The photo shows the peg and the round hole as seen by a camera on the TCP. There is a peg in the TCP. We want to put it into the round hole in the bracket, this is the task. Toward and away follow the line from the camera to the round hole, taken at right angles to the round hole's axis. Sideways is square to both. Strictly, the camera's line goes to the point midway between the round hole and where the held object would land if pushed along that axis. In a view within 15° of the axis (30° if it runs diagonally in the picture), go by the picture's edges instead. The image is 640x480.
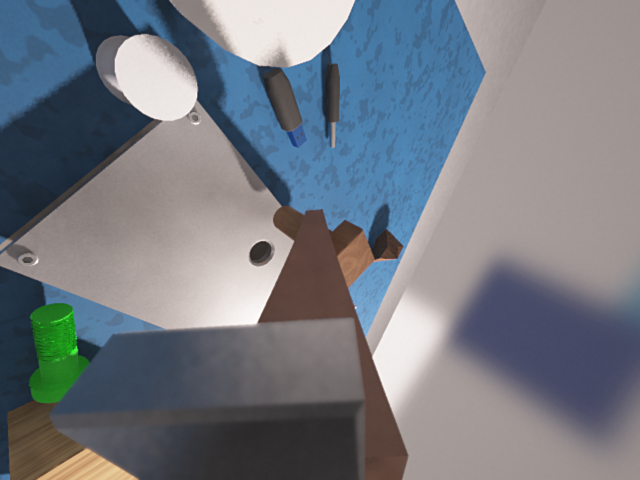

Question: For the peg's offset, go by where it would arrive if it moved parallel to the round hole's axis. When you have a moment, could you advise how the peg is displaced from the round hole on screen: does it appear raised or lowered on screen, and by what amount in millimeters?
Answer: Raised, 23.3 mm

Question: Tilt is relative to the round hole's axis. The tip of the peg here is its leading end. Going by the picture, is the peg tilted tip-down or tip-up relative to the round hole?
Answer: tip-up

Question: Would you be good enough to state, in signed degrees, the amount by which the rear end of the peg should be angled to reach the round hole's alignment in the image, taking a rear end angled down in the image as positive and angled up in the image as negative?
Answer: -4°

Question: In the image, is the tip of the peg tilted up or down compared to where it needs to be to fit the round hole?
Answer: up
